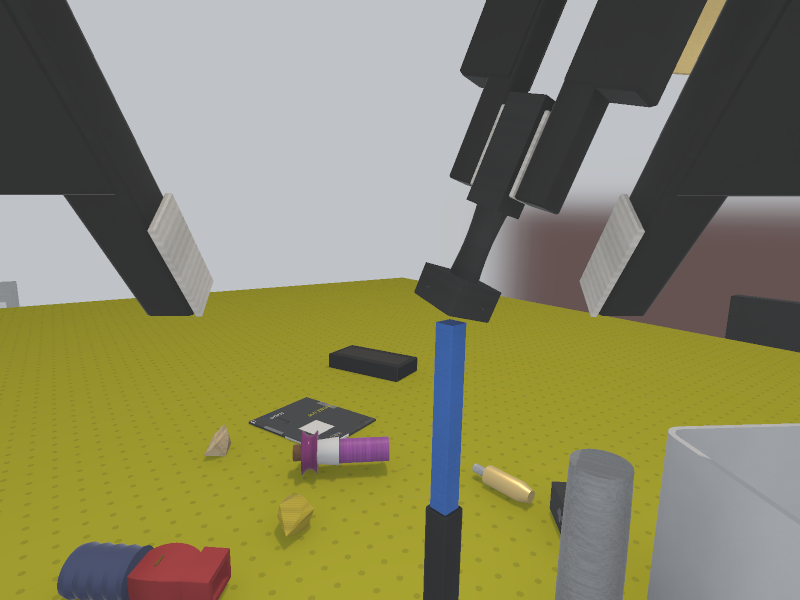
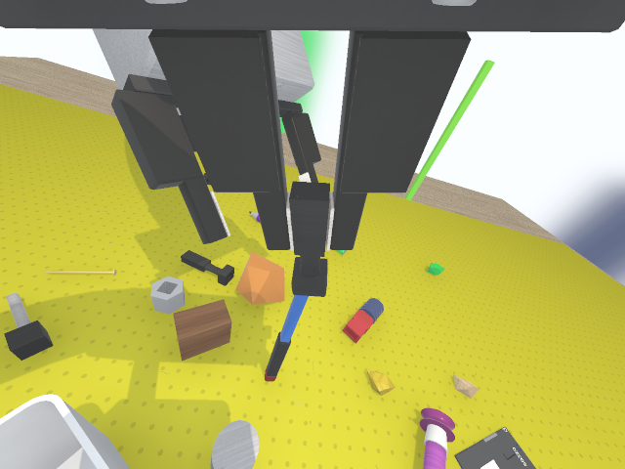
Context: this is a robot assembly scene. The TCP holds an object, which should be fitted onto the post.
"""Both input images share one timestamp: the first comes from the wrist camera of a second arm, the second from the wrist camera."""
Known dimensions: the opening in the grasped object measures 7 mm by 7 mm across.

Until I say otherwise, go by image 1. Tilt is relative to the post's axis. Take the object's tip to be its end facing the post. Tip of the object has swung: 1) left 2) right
1

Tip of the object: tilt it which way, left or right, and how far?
20° to the right

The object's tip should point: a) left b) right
b

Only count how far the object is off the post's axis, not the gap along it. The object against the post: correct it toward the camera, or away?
toward the camera

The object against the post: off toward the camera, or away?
away
